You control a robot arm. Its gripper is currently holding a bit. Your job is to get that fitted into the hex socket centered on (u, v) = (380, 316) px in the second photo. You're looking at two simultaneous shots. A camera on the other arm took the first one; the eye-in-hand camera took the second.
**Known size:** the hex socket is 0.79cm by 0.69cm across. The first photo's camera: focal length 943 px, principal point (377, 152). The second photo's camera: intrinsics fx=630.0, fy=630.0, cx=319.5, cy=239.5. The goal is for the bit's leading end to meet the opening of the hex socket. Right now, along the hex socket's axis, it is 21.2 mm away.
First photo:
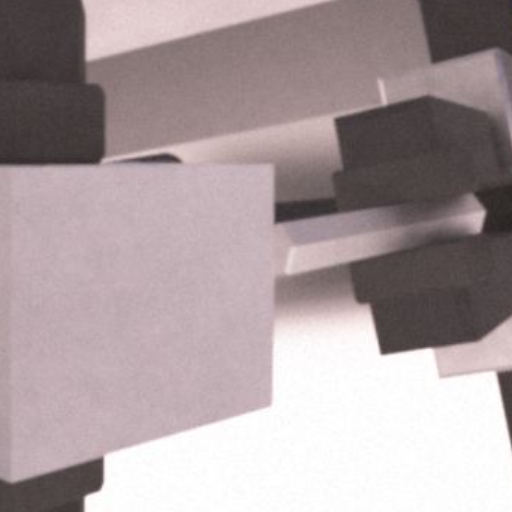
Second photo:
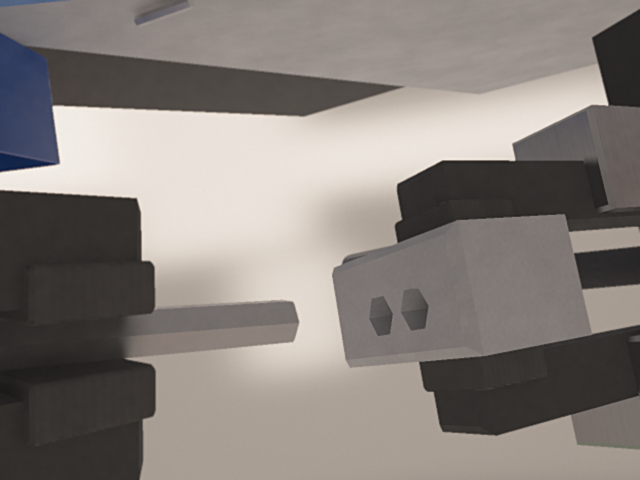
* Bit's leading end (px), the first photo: (271, 251)
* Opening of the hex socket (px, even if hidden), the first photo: (165, 284)
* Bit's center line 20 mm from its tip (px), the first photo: (373, 232)
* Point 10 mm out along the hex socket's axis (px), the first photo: (241, 274)
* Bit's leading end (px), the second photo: (290, 320)
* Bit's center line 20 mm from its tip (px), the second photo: (161, 330)
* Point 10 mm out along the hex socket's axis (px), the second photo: (332, 323)
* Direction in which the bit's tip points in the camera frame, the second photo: [0.87, 0.00, 0.50]
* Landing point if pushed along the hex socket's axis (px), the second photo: (401, 305)
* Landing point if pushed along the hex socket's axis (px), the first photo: (122, 268)
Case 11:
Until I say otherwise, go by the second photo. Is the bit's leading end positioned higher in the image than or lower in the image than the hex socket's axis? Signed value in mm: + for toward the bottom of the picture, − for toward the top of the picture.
-1.3
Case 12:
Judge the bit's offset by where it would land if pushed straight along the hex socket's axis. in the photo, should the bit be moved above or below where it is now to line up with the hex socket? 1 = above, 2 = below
2
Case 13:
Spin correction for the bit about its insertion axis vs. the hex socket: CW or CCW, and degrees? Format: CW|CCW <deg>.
CCW 12
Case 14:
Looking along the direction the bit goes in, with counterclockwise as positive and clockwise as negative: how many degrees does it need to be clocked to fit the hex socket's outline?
12°
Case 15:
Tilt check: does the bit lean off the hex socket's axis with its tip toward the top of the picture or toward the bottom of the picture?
Down
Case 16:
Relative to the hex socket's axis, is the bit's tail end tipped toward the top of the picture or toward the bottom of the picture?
Up
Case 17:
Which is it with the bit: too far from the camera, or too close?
Too close to the camera, 6.9 mm.
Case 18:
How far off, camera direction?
6.9 mm too close to the camera.
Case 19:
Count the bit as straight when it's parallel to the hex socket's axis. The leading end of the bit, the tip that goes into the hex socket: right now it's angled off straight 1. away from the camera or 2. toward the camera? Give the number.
1
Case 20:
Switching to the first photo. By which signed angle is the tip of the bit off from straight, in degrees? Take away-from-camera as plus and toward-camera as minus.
-2°
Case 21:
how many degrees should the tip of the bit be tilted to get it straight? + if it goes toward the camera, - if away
-2°
